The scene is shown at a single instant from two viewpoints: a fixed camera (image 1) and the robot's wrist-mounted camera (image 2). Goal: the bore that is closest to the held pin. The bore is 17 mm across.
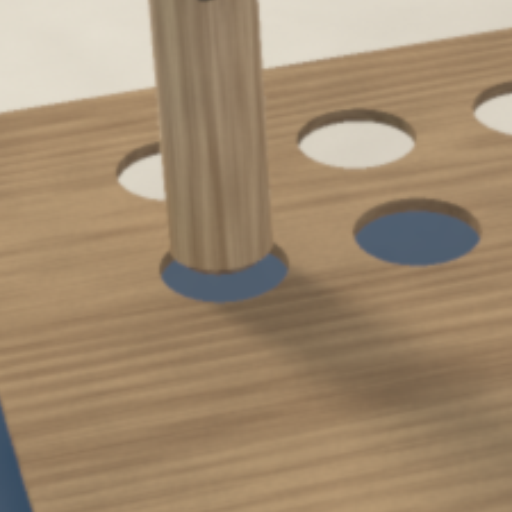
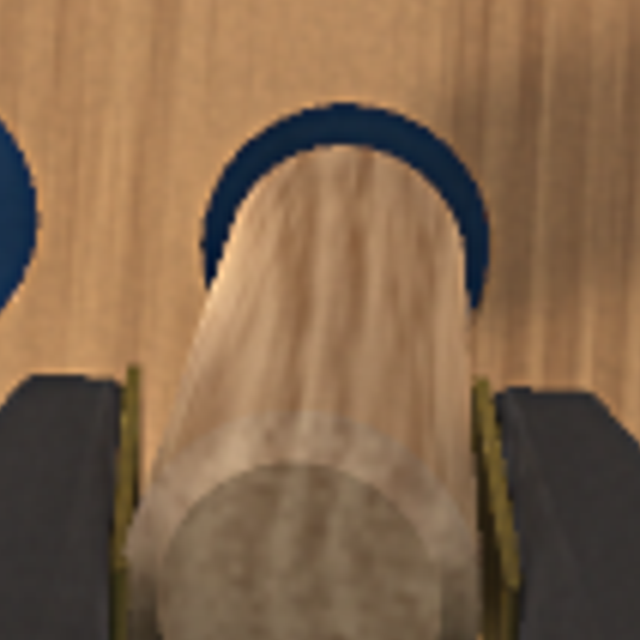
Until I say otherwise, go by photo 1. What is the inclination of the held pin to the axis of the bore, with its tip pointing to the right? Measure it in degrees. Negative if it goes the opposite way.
1
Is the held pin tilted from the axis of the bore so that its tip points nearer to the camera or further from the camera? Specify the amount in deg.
4° nearer
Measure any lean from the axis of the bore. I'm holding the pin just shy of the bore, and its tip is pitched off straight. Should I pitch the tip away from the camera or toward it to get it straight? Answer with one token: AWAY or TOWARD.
AWAY
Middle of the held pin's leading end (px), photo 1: (222, 255)
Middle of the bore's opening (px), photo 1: (224, 266)
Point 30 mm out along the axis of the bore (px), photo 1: (212, 60)
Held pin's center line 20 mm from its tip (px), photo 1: (211, 115)
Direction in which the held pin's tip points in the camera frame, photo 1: [0.08, 0.89, 0.46]
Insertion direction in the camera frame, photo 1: [0.06, 0.85, 0.52]
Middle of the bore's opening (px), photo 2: (346, 250)
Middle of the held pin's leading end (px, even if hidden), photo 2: (346, 259)
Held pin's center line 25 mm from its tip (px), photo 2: (330, 374)
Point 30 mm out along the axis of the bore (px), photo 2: (371, 393)
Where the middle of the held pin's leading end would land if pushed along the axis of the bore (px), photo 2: (345, 253)
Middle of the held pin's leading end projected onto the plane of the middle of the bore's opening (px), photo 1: (222, 266)
